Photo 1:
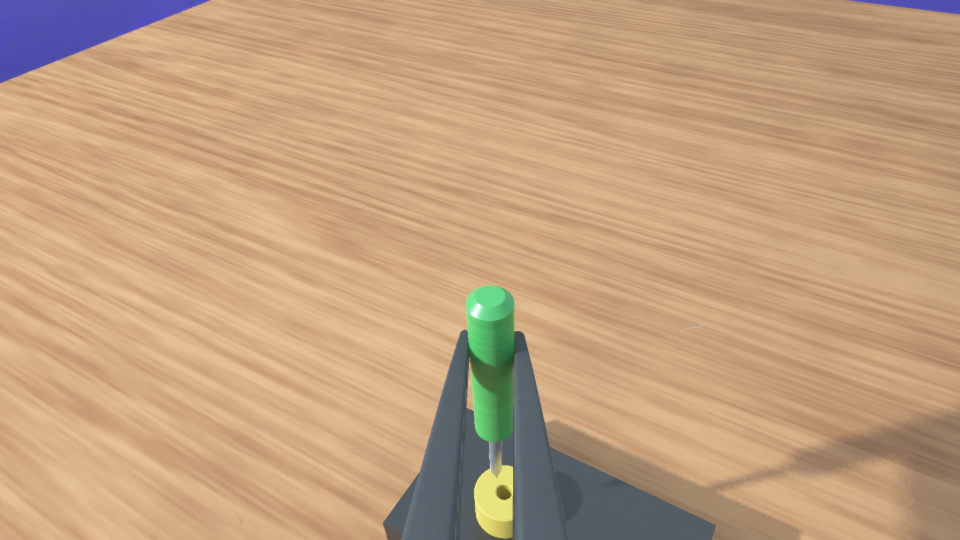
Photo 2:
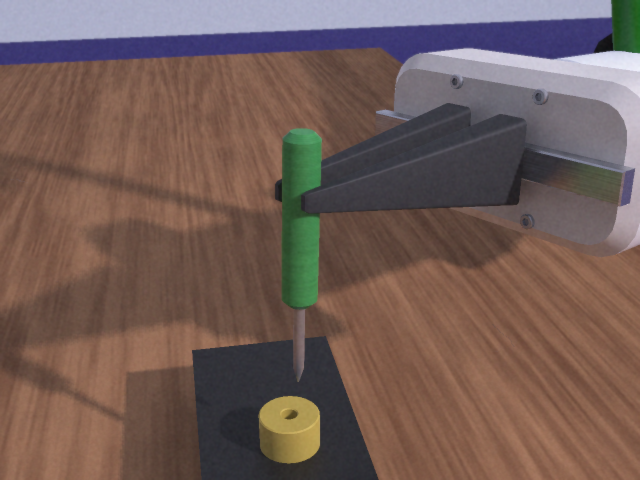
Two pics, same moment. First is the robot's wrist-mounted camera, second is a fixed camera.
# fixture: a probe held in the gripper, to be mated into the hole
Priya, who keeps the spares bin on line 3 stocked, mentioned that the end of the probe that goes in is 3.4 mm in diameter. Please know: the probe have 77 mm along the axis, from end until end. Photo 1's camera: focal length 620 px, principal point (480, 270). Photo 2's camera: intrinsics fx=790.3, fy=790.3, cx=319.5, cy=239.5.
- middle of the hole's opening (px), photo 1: (504, 491)
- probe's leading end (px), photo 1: (496, 477)
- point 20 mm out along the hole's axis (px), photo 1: (503, 456)
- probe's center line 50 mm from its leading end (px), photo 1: (492, 375)
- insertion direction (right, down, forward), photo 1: [0.03, 0.75, 0.66]
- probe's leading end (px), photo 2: (298, 381)
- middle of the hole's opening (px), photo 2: (289, 413)
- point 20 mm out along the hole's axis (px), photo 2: (287, 358)
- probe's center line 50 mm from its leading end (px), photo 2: (300, 228)
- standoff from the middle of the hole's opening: 12.1 mm
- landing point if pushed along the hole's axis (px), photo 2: (298, 414)
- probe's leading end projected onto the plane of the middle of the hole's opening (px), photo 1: (497, 497)
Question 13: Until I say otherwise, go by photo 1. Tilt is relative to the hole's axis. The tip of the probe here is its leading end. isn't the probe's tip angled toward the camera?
no
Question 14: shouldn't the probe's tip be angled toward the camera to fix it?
yes
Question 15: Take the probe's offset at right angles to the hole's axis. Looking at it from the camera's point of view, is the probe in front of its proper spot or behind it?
front
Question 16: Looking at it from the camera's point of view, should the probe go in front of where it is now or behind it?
behind
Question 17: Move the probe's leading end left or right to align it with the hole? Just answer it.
right
